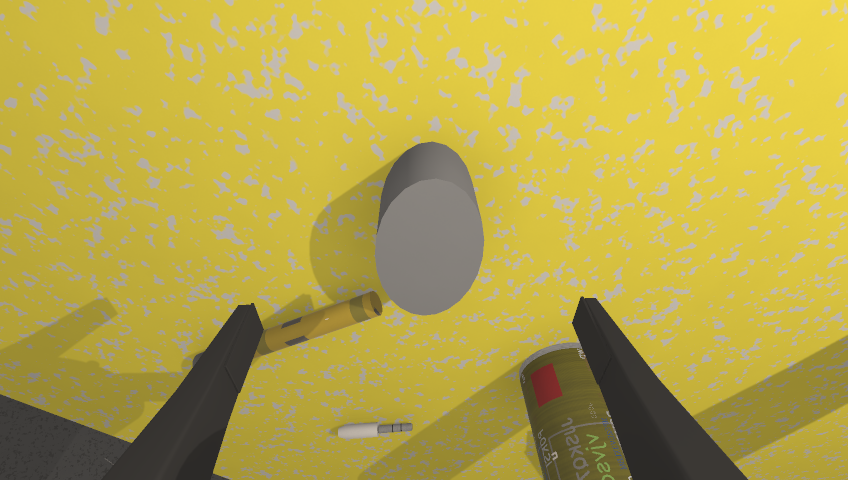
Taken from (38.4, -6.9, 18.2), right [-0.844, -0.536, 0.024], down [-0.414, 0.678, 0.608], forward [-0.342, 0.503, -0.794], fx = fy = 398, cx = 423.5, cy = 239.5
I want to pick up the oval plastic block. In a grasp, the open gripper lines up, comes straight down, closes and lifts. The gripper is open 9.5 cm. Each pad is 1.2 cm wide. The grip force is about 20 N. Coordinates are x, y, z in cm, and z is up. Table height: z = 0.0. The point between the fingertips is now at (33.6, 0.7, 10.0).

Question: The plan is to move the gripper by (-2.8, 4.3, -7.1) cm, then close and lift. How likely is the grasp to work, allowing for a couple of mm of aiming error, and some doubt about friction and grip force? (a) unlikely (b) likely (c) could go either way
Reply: b

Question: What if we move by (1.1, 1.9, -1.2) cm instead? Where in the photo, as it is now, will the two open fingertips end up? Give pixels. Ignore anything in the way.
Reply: (218, 309) and (500, 303)

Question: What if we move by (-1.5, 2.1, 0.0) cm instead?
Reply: (282, 367) and (562, 361)

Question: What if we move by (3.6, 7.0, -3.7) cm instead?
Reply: (150, 315) and (371, 311)

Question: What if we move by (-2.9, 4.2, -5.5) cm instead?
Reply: (323, 300) and (518, 296)

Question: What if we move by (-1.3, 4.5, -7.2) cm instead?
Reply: (298, 269) and (484, 265)

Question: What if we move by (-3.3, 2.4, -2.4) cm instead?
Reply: (338, 334) and (571, 329)
